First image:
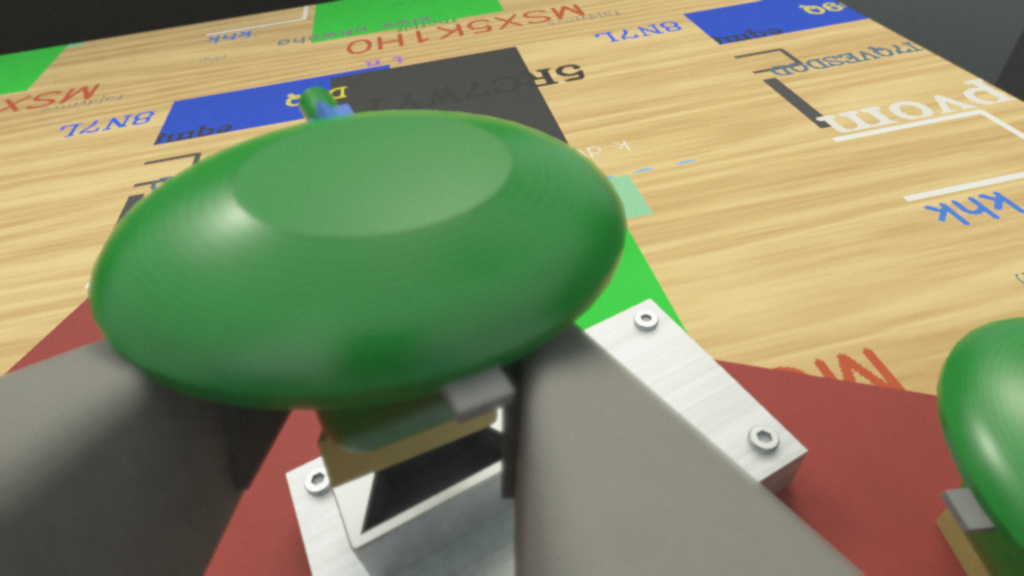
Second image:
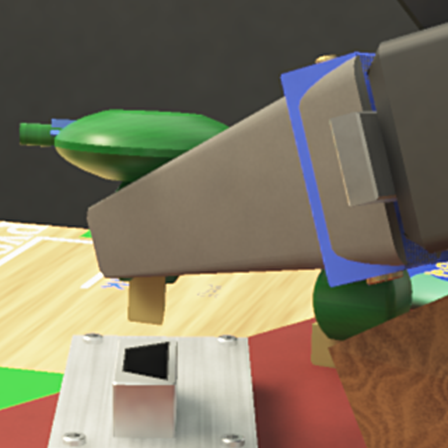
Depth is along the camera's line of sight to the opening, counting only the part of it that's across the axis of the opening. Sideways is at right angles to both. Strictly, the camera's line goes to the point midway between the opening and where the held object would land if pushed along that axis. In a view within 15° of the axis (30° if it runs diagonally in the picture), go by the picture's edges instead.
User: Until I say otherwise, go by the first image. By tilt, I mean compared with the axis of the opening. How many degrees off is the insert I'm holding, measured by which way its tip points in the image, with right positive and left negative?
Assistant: -8°

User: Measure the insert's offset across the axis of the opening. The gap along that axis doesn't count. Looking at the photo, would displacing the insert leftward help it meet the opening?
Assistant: No

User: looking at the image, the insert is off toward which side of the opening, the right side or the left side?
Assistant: the left side

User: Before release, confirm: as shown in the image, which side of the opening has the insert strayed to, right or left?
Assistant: Left
